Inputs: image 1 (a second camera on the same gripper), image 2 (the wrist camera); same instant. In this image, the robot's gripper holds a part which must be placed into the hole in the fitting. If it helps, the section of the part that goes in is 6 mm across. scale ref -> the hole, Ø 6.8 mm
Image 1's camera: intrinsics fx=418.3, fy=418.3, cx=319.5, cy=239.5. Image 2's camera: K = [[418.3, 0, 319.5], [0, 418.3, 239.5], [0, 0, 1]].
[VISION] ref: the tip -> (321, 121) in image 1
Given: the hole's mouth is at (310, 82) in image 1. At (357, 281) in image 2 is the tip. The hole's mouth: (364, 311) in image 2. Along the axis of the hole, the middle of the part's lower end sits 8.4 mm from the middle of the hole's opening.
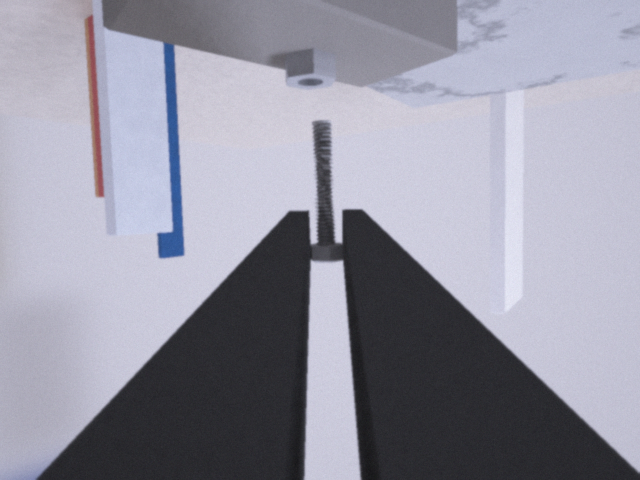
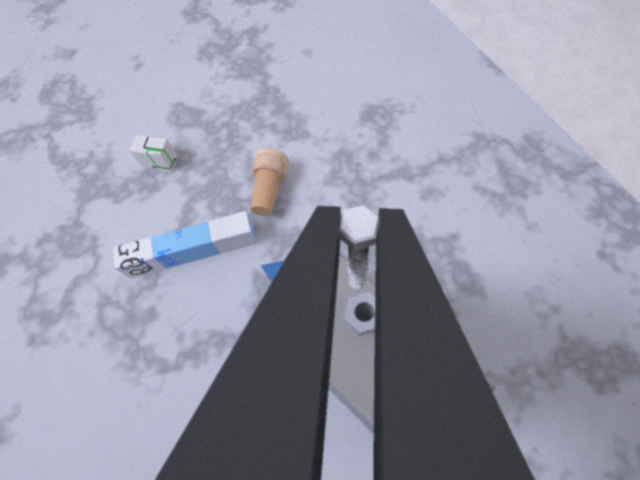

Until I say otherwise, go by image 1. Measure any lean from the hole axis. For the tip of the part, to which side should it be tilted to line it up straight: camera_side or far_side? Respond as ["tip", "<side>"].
["tip", "far_side"]
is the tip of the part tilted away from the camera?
no
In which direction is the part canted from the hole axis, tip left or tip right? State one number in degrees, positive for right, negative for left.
-0.7
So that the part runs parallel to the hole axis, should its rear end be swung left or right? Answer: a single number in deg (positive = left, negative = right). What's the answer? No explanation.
0.7
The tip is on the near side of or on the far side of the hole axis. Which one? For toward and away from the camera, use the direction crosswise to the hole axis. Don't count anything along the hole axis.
far side
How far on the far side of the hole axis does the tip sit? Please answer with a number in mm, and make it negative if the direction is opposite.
8.0
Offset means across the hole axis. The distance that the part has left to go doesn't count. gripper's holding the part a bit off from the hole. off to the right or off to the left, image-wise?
to the right
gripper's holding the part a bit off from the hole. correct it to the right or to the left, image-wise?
to the left
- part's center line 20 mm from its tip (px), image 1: (324, 192)
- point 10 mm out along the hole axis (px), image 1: (311, 121)
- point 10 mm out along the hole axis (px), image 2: (365, 304)
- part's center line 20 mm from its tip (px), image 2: (358, 256)
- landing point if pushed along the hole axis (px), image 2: (357, 288)
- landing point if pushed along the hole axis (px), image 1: (321, 90)
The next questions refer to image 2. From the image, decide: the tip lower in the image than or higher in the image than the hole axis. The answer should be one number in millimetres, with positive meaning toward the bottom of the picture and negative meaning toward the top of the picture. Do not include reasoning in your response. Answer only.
-8.2
